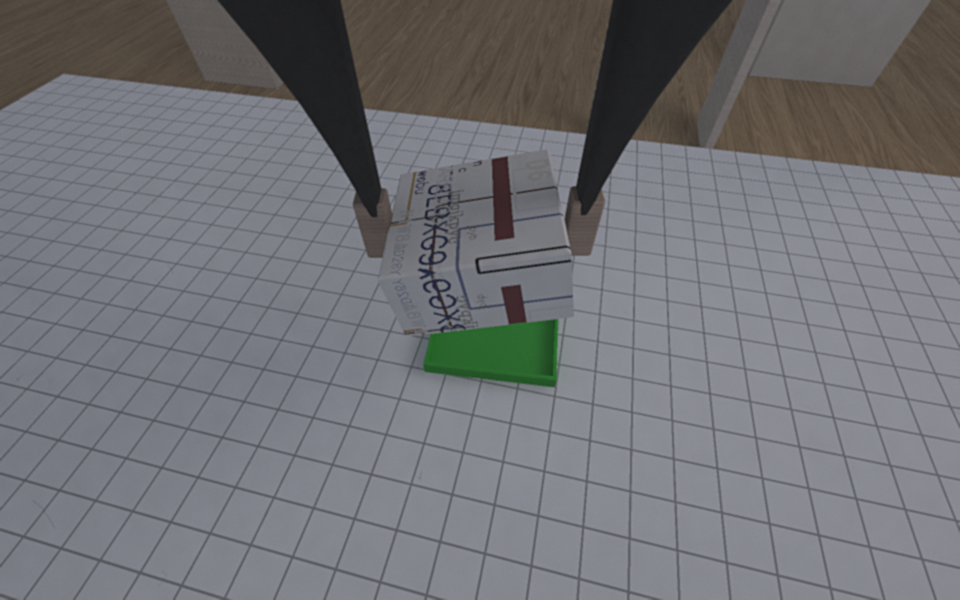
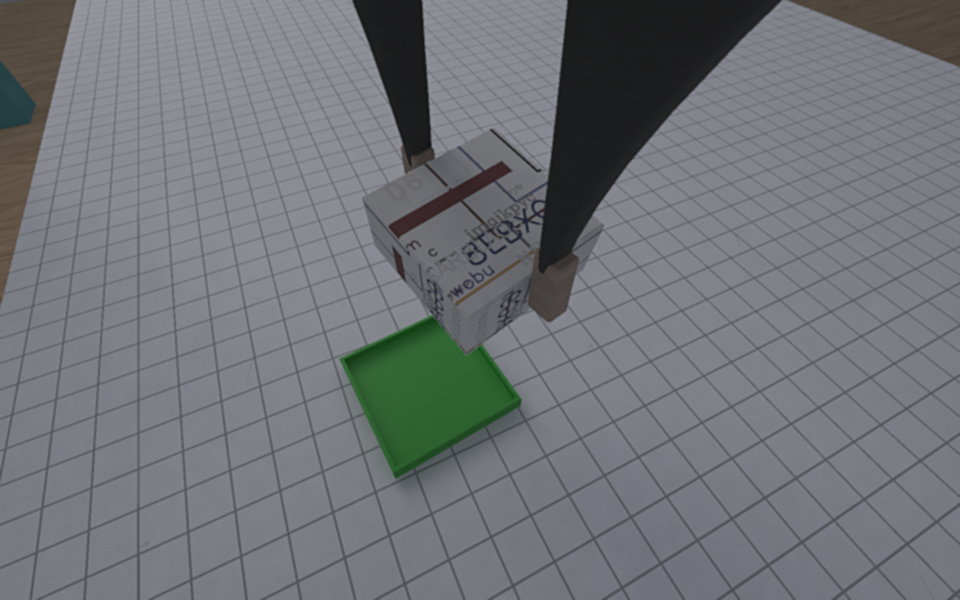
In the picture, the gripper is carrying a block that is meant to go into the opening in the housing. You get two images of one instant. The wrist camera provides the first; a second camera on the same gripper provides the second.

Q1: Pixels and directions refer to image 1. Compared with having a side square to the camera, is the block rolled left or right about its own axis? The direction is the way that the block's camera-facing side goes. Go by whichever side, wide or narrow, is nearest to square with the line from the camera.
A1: Left

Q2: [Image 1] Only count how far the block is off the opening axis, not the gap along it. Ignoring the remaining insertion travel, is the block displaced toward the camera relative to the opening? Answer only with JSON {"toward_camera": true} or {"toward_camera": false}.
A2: {"toward_camera": true}

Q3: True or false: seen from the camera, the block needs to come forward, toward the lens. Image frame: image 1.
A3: False

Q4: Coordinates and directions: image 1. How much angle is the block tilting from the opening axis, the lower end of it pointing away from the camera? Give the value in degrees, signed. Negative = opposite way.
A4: -3

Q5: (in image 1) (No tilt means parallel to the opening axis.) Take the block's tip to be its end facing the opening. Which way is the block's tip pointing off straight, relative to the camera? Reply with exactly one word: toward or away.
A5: toward

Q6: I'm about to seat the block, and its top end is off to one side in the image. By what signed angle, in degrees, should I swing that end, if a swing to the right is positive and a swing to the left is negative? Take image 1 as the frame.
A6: 10°

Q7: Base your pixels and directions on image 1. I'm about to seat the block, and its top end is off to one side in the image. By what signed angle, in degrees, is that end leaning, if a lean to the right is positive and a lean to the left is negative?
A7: -10°

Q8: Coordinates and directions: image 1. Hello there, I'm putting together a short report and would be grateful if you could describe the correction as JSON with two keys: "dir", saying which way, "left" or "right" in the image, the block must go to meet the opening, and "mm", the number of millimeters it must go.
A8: {"dir": "right", "mm": 4}

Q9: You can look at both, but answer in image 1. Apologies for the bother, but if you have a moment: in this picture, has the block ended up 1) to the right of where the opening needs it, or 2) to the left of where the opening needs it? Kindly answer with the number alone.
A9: 2

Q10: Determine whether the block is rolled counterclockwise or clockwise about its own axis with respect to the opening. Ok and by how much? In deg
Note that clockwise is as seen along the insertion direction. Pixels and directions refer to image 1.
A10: Counterclockwise, 8°

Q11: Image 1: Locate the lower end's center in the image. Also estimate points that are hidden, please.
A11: (487, 269)

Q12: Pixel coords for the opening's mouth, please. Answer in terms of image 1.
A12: (496, 318)

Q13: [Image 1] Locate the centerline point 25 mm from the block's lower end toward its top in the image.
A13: (473, 211)

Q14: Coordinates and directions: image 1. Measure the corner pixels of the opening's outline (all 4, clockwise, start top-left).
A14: (449, 269), (556, 280), (552, 376), (427, 361)

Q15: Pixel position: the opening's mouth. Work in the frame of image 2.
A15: (427, 377)

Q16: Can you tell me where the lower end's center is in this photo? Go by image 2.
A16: (478, 259)

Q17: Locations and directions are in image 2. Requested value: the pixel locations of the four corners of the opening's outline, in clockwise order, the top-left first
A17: (343, 359), (452, 308), (516, 397), (395, 467)

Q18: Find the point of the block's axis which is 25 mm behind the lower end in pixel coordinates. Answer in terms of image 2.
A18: (482, 213)

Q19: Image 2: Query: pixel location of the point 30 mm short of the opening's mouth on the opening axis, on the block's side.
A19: (419, 341)

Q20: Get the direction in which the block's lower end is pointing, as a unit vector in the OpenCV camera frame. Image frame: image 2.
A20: [-0.05, 0.47, 0.88]

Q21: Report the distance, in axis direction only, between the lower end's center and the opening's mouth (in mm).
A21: 64 mm

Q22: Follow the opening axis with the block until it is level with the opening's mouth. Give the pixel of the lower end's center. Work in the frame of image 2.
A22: (479, 354)

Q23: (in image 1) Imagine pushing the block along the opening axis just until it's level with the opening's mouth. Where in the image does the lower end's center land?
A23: (486, 363)

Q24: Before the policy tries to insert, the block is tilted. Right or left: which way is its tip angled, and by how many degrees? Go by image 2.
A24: Left, 2 degrees

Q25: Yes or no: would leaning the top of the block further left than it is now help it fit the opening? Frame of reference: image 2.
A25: yes
